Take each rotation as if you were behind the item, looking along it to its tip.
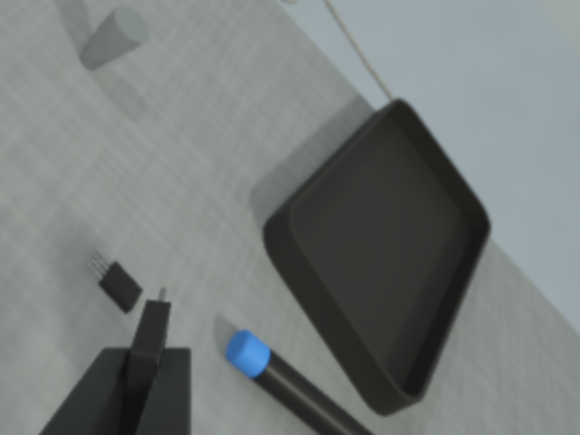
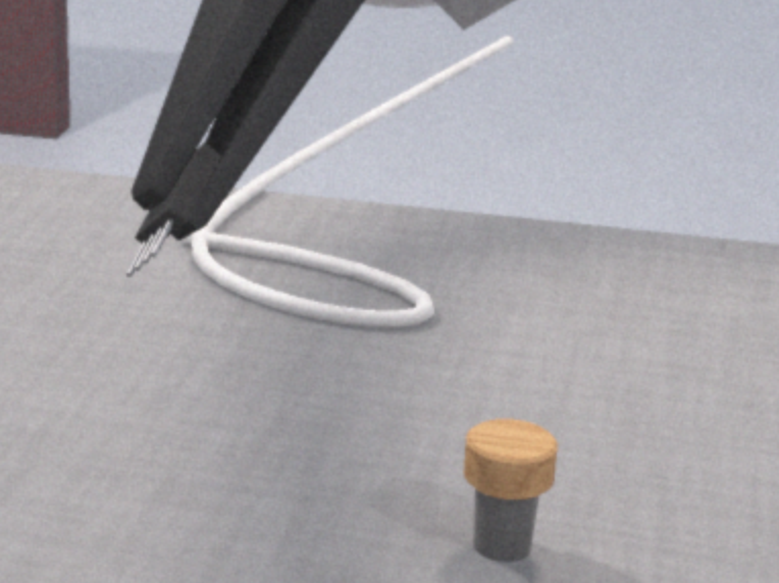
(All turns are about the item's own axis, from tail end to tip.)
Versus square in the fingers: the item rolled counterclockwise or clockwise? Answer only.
clockwise
